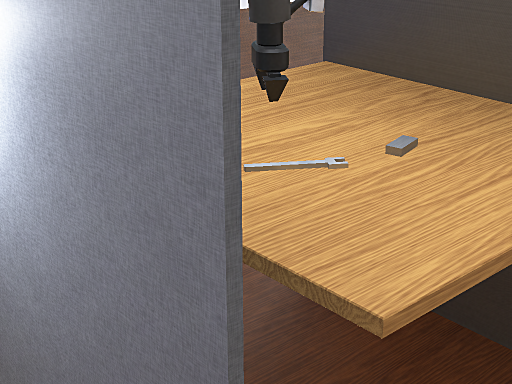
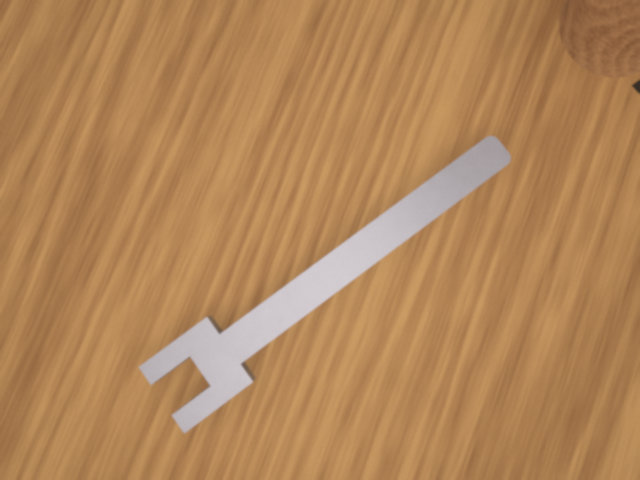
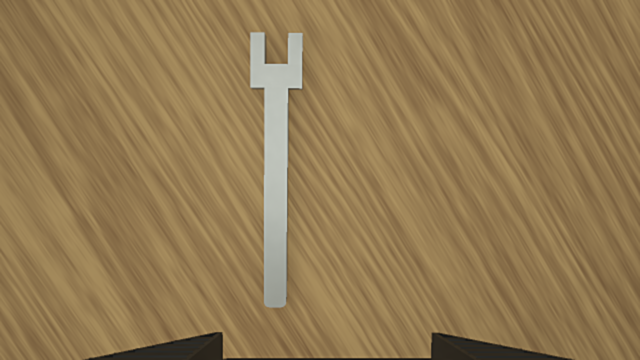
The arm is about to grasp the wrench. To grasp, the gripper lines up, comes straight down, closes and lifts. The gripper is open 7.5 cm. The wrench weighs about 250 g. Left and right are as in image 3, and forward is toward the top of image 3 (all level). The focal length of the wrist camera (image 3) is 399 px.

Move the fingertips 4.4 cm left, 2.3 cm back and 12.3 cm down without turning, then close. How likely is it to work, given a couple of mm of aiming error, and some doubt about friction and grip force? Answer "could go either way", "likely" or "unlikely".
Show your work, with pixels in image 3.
Open fingertips: (200, 290) and (312, 291)
Their height above the table: 2.5 cm
Way in: clear.
Between the pads: nothing. They close 1.6 cm short of it.
Answer: unlikely

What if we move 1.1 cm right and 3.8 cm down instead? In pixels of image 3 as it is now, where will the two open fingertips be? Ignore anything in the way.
(266, 309) and (431, 309)
